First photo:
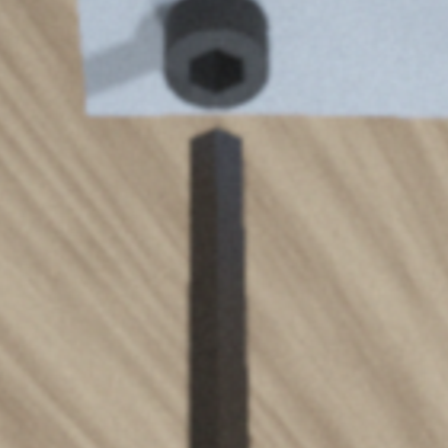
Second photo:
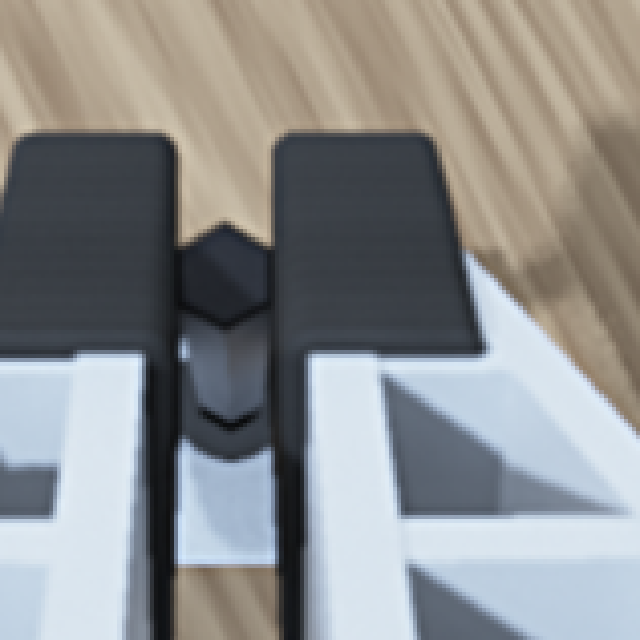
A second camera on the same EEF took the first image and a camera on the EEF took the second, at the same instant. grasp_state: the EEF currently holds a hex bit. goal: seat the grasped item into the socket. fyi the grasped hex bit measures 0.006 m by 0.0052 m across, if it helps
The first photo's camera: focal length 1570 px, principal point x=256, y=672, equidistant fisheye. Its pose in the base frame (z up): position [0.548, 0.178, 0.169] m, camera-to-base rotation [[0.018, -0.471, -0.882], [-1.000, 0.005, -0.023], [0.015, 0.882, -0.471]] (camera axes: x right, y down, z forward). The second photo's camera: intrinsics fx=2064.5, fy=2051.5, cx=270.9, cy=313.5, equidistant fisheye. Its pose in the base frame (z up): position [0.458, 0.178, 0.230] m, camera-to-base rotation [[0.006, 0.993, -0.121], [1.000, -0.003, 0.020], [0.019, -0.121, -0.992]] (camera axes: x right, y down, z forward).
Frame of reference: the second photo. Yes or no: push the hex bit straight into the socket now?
Yes. It's lined up and straight, so push it straight in.
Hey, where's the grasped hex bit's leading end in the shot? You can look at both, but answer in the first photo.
x=216, y=146
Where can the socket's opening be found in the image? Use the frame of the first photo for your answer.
x=216, y=71
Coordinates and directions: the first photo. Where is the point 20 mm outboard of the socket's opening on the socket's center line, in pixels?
x=216, y=207
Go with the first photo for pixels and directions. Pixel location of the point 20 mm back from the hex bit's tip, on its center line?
x=217, y=298
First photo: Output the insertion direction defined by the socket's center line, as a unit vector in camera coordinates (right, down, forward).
[-0.02, -0.88, 0.47]
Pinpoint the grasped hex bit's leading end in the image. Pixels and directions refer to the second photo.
x=231, y=387
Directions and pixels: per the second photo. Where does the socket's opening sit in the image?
x=231, y=397
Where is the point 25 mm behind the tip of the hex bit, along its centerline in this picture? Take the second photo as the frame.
x=229, y=358
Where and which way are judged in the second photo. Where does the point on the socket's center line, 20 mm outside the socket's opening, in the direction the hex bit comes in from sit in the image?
x=231, y=377
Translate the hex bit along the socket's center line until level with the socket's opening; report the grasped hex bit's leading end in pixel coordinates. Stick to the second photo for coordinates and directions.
x=231, y=398
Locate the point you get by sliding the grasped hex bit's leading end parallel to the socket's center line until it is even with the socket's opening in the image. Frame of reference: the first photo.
x=216, y=71
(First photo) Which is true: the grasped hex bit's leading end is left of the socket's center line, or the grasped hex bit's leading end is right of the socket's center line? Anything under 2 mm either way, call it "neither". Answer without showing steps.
neither
